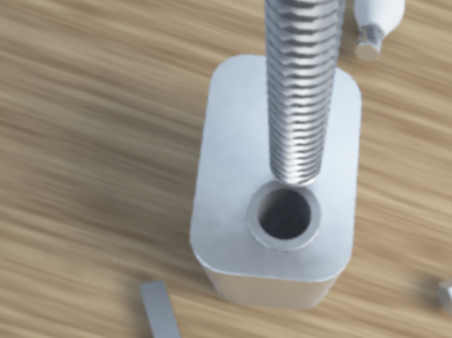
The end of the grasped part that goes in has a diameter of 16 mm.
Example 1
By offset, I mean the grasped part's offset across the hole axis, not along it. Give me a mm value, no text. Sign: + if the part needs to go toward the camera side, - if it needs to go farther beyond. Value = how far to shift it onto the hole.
12.6

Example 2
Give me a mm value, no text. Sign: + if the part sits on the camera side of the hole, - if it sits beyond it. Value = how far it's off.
-12.6

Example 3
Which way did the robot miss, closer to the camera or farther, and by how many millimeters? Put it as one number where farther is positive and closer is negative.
+12.6 mm

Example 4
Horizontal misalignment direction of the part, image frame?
right

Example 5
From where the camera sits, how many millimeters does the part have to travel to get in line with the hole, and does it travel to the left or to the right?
1.7 mm, to the left

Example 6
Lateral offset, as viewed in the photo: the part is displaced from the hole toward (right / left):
Right

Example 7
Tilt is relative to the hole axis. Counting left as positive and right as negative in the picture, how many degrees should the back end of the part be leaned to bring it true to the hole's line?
-2°

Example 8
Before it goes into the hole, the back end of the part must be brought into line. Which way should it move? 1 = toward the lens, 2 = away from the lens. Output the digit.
1

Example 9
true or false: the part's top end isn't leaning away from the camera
false
